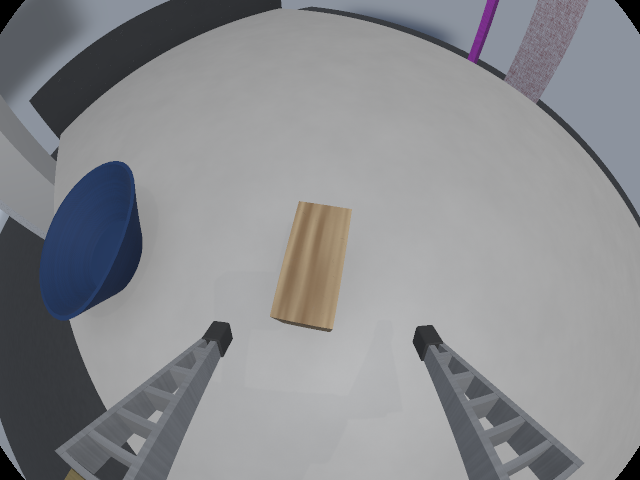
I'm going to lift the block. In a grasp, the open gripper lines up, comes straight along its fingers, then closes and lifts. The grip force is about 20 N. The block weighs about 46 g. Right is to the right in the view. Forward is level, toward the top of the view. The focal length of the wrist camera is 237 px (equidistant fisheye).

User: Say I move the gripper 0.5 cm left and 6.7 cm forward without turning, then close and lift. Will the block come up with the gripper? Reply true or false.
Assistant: true
